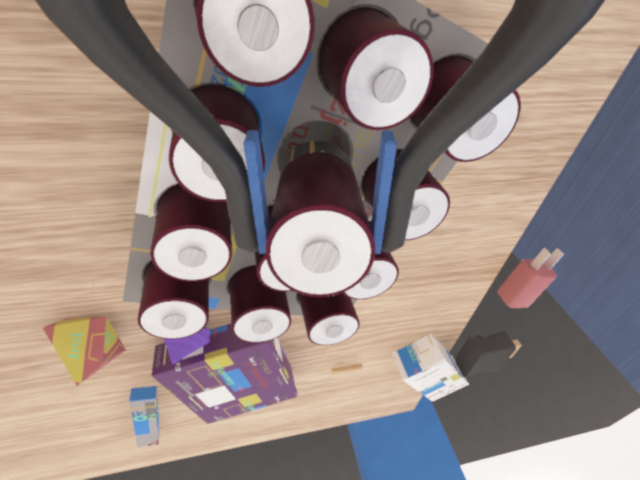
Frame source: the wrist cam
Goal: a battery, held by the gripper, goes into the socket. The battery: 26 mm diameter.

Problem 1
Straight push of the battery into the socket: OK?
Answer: Not yet. Swing the battery's rear end 7° to the right and 15° further from the camera, pivoting on its tip. Shift the battery 2.3 mm to the right and 1.9 mm nearer to the camera. Then guide it straight in.
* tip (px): x=317, y=176
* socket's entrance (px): x=315, y=157
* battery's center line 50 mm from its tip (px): x=320, y=255
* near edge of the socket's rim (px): x=302, y=125
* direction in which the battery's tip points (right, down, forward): [-0.02, -0.52, 0.85]
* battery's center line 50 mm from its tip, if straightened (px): x=359, y=281
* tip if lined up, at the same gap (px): x=321, y=170
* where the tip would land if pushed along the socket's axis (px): x=311, y=163
